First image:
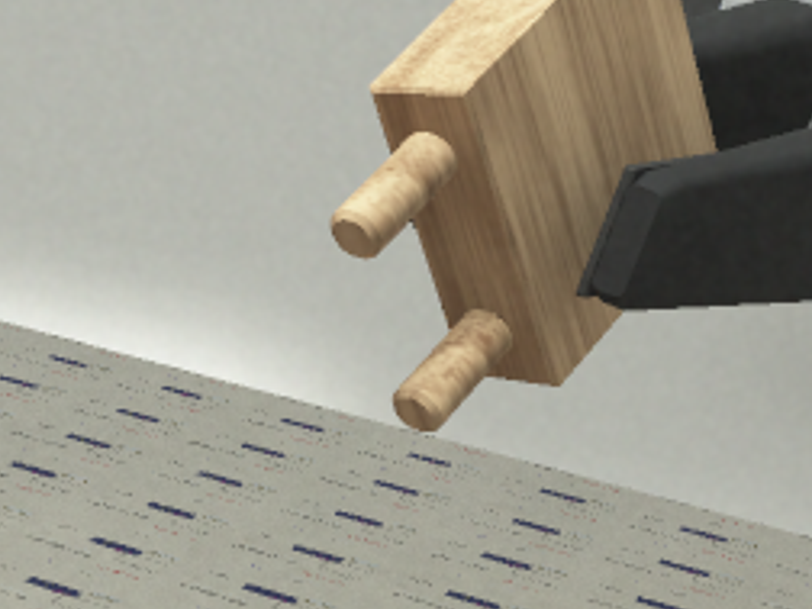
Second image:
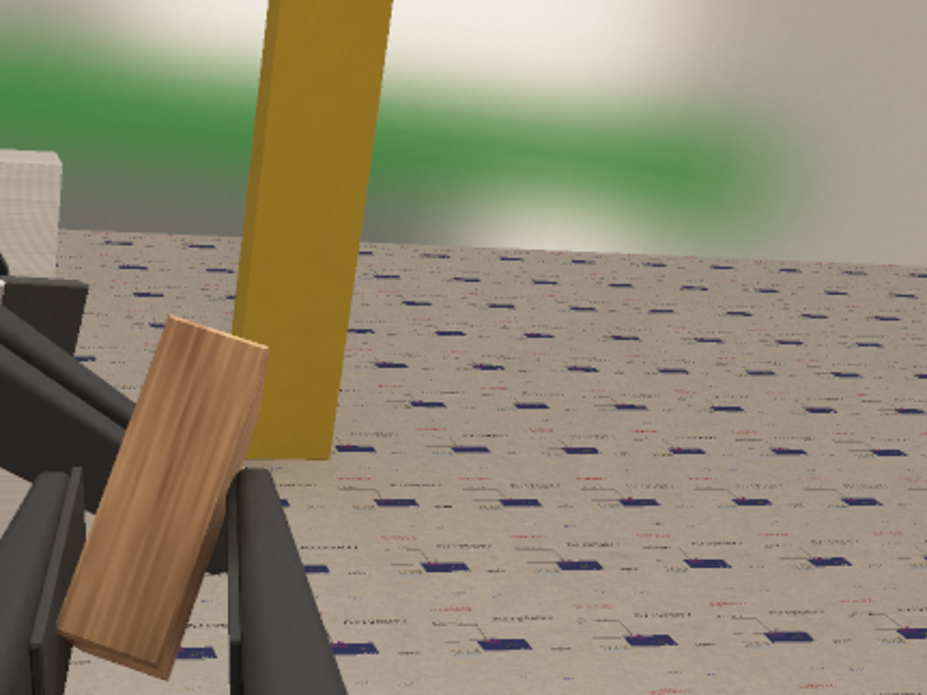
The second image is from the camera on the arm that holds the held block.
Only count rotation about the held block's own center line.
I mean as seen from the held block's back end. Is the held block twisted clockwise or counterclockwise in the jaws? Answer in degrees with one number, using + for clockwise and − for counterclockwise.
20.0
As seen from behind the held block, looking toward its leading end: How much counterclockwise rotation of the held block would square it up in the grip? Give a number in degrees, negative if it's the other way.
20.0
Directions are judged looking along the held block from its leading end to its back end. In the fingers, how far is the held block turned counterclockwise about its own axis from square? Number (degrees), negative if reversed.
20.0
